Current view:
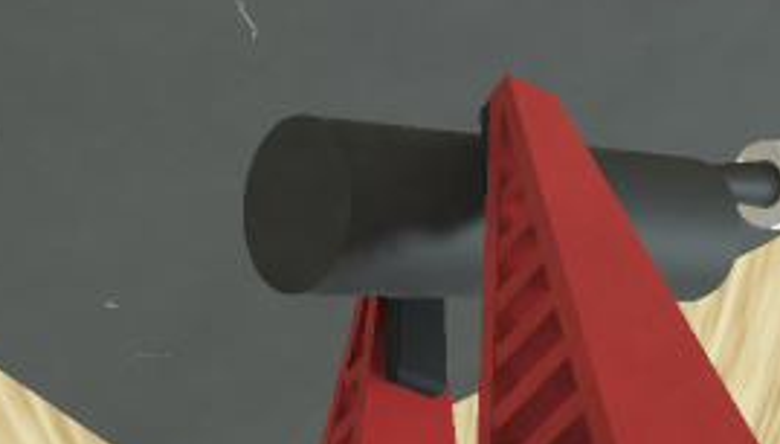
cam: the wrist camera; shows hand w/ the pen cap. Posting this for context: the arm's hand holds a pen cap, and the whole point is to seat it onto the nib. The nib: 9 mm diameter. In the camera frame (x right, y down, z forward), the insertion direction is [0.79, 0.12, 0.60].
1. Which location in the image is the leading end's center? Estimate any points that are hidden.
(684, 229)

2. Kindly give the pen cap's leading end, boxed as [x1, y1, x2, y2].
[630, 157, 743, 302]

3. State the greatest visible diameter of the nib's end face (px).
30

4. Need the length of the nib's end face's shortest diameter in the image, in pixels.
23

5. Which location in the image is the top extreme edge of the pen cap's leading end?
(686, 157)

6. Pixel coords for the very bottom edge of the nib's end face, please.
(695, 195)

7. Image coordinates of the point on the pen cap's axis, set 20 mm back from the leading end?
(521, 218)

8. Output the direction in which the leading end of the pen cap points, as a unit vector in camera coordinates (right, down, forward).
[0.76, 0.15, 0.63]

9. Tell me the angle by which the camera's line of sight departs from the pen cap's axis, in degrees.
39

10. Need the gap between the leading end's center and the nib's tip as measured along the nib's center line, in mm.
3.2

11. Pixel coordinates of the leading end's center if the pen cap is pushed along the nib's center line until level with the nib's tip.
(709, 229)

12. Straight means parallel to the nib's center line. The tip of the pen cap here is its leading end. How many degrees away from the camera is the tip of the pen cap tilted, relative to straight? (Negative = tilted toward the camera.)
3°

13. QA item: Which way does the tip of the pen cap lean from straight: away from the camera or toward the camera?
The tip leans 3° away from the camera.

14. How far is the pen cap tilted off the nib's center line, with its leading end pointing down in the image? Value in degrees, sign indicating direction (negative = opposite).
2

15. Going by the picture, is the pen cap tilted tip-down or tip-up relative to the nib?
tip-down

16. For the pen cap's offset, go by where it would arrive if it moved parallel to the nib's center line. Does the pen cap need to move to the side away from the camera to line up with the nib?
Yes

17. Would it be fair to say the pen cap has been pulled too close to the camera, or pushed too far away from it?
pulled

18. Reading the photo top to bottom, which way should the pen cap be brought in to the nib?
Toward the top
